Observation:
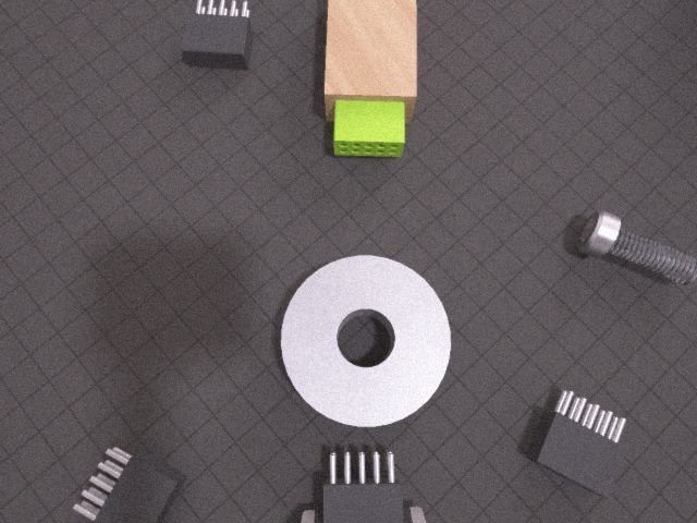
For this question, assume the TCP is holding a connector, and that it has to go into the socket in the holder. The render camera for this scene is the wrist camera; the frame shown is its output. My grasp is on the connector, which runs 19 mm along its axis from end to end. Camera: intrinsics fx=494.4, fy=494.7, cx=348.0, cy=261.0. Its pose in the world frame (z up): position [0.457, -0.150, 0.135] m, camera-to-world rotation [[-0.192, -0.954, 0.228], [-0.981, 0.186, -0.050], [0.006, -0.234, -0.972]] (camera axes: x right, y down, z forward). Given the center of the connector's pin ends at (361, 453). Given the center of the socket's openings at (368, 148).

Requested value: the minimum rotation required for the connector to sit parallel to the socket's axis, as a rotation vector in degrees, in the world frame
[0, 0, -3]

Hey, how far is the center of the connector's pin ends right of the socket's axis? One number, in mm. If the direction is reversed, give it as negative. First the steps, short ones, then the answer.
Leading end at (361, 453), socket at (368, 148)
Gap along the axis ≈ 80.6 mm
Pushed straight in, it lands at (367, 150)
Its miss has a component of 0.7 px left
Scale that way ≈ 3.55 px/mm
Offset = 0.7 / 3.55 = 0.2 mm
Final answer: -0.2

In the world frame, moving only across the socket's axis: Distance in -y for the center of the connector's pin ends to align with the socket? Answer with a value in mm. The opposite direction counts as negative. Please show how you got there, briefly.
Move right ≈ 0.2 mm, along [-0.22, -0.98, 0.04]
Move away from the camera ≈ -0.8 mm, along [-0.01, -0.03, -1.00]
y: 0.2 × -0.98 + -0.8 × -0.03 = -0.2 mm
Final answer: +0.2

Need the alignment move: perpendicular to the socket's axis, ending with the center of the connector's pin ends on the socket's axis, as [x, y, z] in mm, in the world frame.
[0.0, -0.2, 0.8]

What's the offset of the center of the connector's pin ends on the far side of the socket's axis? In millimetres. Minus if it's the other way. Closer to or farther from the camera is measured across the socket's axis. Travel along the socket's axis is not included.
+0.8
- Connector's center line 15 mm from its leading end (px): (363, 520)
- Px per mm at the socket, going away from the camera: 1.6
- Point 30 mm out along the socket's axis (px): (366, 252)
